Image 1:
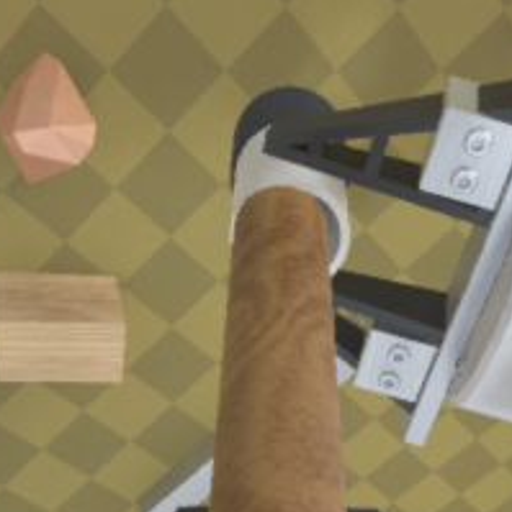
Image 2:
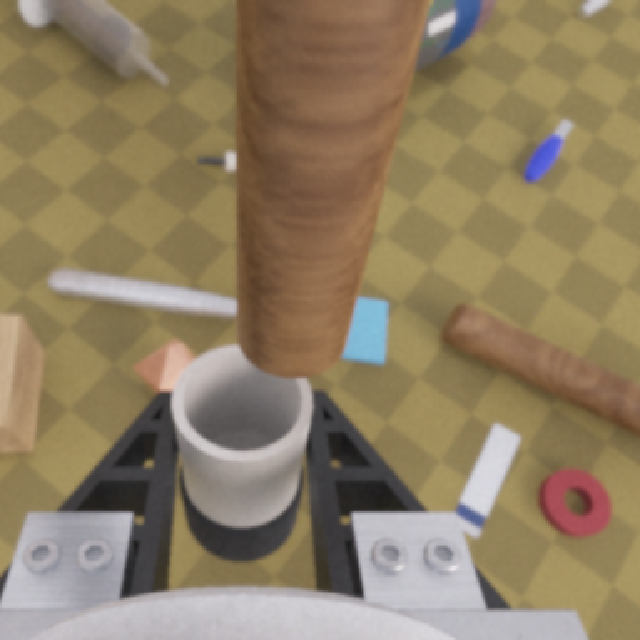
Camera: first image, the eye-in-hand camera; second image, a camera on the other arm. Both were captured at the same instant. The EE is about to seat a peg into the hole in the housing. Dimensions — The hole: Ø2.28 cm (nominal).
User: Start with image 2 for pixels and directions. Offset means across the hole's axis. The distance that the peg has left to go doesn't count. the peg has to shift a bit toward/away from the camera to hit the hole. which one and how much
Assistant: toward, 4.6 mm
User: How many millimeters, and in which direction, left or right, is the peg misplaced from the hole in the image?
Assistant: 8.1 mm, right
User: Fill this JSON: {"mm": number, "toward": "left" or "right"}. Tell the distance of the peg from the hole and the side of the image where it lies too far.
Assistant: {"mm": 8.1, "toward": "right"}
